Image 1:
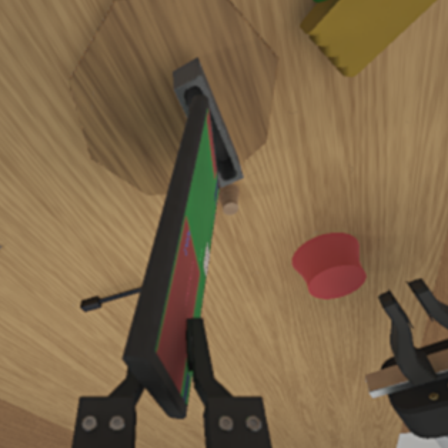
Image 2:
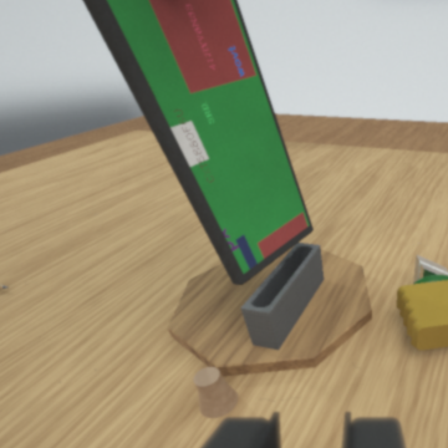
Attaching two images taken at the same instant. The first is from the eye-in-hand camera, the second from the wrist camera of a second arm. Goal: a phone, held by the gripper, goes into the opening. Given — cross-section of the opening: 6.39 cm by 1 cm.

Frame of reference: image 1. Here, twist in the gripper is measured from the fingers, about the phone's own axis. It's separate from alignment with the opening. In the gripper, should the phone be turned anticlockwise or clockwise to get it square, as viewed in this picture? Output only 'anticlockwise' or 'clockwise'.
clockwise
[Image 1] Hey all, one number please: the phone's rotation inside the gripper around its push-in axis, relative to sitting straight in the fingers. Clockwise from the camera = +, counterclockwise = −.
-13°
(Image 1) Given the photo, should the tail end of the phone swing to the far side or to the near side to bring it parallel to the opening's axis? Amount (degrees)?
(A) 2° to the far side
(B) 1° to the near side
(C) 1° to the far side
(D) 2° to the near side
D
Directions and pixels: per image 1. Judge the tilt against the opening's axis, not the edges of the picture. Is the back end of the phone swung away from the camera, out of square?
Yes
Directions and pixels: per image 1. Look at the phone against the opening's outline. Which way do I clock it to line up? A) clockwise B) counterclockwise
B
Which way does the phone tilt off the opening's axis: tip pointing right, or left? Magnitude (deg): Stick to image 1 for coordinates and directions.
12° right
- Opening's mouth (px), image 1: (212, 138)
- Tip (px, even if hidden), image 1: (207, 148)
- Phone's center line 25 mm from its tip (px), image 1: (201, 177)
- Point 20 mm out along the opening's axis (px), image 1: (216, 157)
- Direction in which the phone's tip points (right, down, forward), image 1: [0.19, -0.80, 0.56]
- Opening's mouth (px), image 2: (285, 272)
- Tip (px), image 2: (277, 255)
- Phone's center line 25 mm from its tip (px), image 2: (259, 212)
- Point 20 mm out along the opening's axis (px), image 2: (278, 240)
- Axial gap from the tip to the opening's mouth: 1.0 cm
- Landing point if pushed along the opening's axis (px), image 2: (280, 270)
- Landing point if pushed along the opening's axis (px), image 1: (205, 139)
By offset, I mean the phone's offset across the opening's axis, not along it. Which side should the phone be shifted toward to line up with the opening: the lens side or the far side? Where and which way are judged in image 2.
the lens side
